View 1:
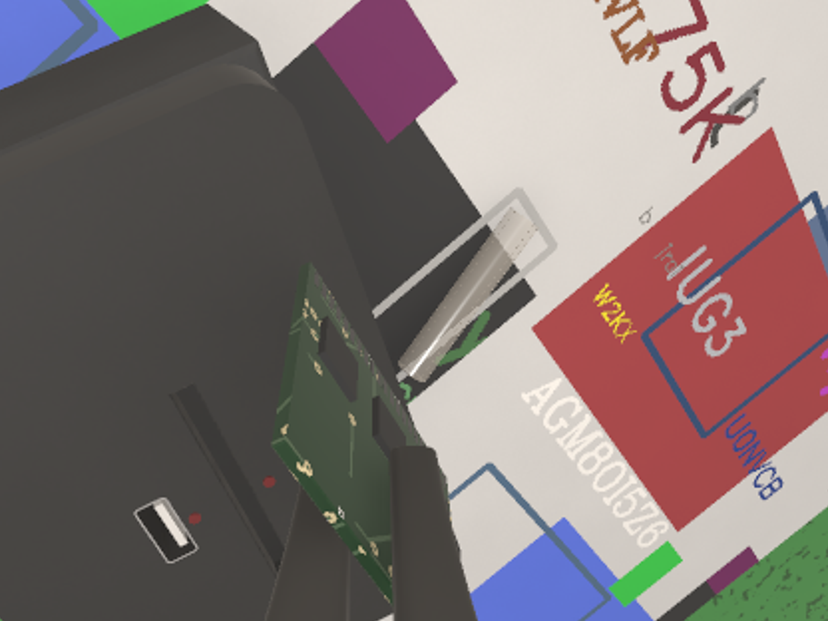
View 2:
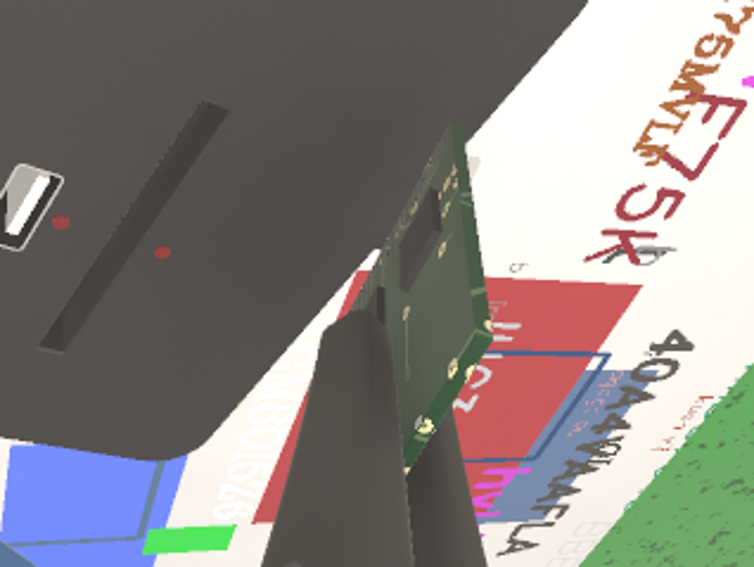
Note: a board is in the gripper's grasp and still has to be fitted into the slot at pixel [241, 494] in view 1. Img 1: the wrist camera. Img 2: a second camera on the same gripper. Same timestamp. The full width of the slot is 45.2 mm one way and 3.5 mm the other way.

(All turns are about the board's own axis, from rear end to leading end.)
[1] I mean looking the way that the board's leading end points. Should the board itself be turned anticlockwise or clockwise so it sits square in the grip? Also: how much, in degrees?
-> 28° clockwise
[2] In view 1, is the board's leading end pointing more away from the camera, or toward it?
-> away
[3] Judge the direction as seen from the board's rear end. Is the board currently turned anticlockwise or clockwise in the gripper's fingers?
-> anticlockwise
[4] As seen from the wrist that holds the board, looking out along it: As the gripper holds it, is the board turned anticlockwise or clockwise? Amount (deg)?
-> 28° anticlockwise
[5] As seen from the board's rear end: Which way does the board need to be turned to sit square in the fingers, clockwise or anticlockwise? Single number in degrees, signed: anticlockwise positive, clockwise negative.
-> -28
